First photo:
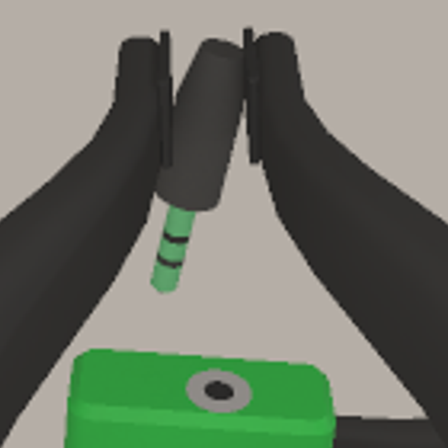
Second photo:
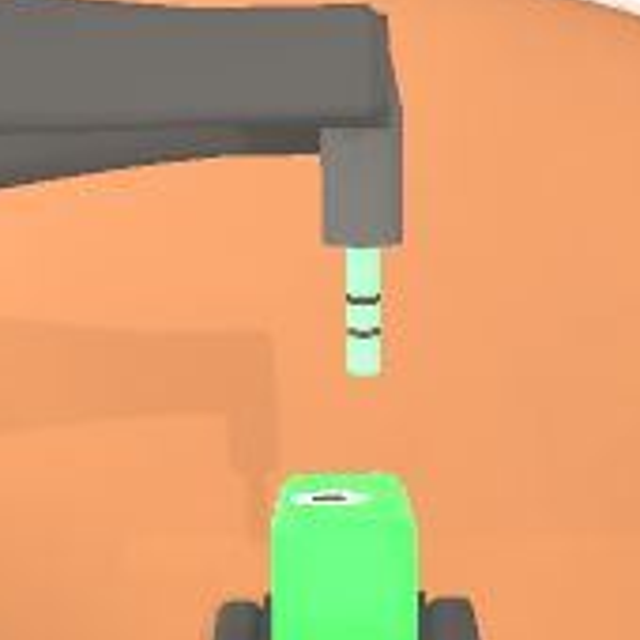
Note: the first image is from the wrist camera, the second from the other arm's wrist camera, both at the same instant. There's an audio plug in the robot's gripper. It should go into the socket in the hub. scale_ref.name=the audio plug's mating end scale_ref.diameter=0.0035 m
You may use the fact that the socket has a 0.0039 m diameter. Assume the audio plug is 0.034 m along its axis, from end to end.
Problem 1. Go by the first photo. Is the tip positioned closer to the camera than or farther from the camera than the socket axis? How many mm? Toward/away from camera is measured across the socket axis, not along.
3.4 mm farther
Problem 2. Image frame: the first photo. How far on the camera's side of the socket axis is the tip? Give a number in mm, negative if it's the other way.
-3.4
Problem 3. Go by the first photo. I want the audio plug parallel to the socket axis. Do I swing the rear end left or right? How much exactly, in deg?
8° left
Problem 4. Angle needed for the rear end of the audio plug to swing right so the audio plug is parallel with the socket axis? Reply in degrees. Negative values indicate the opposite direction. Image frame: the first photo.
-8
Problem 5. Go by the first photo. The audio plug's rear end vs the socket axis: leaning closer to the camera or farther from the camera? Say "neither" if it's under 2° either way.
neither
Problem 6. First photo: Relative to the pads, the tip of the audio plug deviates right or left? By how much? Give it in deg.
15° left
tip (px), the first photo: (162, 287)
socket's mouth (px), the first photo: (218, 391)
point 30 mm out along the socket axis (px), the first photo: (242, 185)
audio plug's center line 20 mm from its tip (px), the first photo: (197, 151)
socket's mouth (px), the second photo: (330, 498)
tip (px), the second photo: (364, 373)
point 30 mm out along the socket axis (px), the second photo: (323, 202)
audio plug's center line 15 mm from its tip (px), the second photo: (362, 232)
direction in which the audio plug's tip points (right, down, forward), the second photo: [0.02, 0.95, 0.30]
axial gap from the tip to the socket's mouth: 12.2 mm
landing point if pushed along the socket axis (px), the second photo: (366, 485)
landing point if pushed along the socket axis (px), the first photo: (155, 367)
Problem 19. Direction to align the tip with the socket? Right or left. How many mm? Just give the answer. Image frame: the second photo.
3.9 mm left
